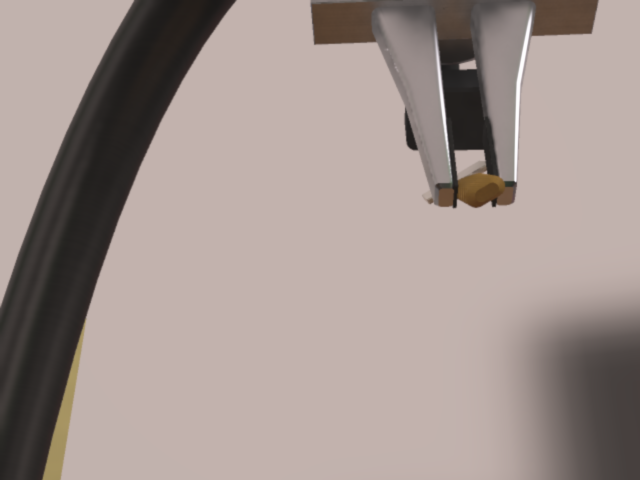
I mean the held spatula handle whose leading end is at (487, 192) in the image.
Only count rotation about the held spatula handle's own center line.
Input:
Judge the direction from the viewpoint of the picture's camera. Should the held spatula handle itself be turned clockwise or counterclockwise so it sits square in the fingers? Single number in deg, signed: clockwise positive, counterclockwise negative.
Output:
30
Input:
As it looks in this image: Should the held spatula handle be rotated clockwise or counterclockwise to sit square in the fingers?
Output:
clockwise
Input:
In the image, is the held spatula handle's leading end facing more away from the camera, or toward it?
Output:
toward
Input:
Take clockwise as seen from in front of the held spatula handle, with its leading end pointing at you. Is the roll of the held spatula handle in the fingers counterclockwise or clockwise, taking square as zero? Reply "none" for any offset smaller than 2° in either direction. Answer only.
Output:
counterclockwise
